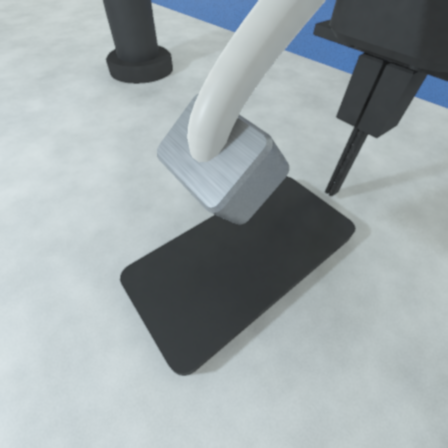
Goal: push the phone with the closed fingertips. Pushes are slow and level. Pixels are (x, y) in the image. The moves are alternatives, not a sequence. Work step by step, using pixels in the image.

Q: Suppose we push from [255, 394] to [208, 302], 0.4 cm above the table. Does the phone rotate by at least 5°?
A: Center of mass: [246, 252]
Looking along the push, its line passes 3.9 cm left of the center of mass.
Pushing on the left turns it clockwise.
Answer: Yes.

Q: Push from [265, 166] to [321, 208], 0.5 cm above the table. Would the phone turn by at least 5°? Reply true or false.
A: Center of mass: [246, 252]
Looking along the push, its line passes 7.5 cm left of the center of mass.
Pushing on the left turns it clockwise.
Answer: true

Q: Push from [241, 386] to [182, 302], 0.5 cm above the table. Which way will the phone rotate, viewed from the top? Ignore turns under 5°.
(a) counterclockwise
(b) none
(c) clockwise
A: Center of mass: [246, 252]
Looking along the push, its line passes 5.4 cm left of the center of mass.
Pushing on the left turns it clockwise.
Answer: c

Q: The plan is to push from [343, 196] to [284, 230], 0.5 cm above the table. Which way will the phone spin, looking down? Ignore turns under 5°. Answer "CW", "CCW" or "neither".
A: Center of mass: [246, 252]
The line of the push goes through the center of mass.
That leaves almost no lever to turn it.
Answer: neither

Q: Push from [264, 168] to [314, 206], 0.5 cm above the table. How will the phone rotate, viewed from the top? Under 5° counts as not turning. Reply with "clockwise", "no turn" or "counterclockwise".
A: Center of mass: [246, 252]
Looking along the push, its line passes 7.2 cm left of the center of mass.
Pushing on the left turns it clockwise.
Answer: clockwise
